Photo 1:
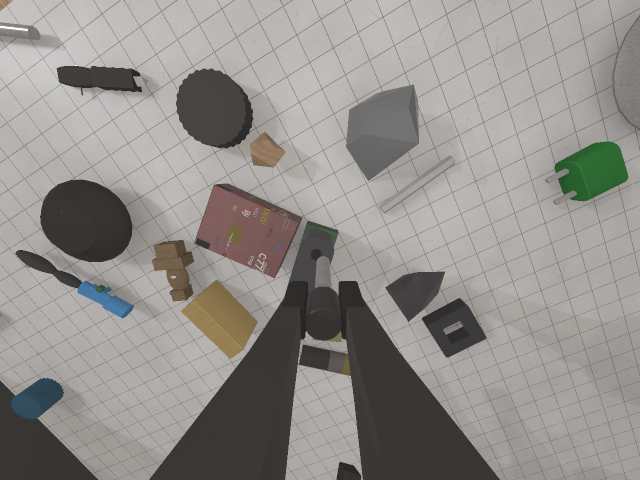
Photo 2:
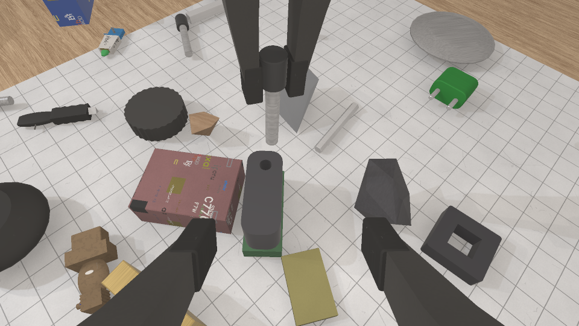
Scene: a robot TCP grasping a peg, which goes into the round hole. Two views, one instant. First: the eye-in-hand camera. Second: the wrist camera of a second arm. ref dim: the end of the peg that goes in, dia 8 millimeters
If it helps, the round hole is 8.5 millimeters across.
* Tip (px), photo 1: (323, 262)
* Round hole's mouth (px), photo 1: (316, 254)
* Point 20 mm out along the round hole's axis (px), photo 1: (314, 264)
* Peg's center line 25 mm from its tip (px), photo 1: (323, 278)
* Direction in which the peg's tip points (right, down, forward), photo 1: [0.00, -0.25, 0.97]
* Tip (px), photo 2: (271, 140)
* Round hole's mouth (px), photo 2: (265, 164)
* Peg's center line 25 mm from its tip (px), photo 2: (272, 113)
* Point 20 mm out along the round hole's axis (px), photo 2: (264, 148)
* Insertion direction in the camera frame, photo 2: [-0.03, 0.54, 0.84]
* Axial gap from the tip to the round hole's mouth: 22.7 mm
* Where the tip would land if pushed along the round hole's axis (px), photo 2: (272, 159)
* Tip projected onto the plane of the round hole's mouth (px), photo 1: (324, 251)

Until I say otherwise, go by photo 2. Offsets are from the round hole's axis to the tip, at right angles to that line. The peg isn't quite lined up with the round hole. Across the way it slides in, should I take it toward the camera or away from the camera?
toward

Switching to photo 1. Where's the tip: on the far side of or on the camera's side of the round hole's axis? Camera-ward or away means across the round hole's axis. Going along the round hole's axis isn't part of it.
Camera's side
